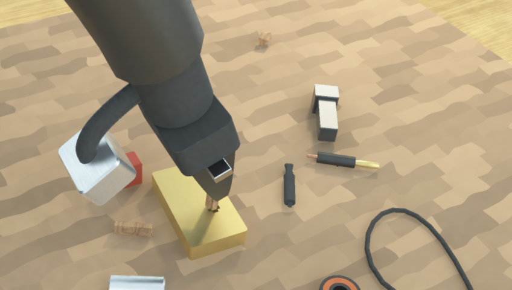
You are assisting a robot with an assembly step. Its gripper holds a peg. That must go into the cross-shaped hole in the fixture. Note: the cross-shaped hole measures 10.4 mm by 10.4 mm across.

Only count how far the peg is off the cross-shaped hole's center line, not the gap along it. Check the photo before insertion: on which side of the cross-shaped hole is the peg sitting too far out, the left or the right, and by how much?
The left, 2 mm
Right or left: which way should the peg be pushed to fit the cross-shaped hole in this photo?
It should be pushed to the right.
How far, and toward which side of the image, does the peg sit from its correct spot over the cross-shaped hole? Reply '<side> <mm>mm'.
left 2mm
